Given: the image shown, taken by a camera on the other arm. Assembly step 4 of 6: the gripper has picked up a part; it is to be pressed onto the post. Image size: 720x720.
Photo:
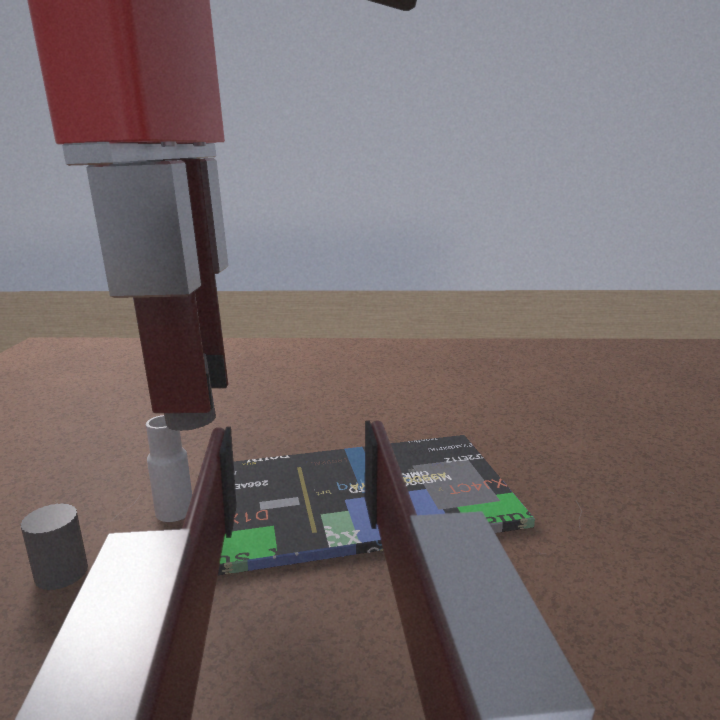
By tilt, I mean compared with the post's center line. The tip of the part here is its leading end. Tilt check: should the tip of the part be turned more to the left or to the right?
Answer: left
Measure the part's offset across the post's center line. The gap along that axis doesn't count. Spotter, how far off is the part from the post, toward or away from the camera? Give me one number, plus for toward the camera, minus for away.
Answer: +28.0 mm
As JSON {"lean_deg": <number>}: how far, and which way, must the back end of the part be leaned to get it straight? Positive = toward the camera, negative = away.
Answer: {"lean_deg": 3}
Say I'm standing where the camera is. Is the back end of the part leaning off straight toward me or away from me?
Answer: Away
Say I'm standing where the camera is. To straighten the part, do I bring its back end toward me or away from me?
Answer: Toward
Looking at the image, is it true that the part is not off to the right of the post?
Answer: No
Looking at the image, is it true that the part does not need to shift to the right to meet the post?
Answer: Yes
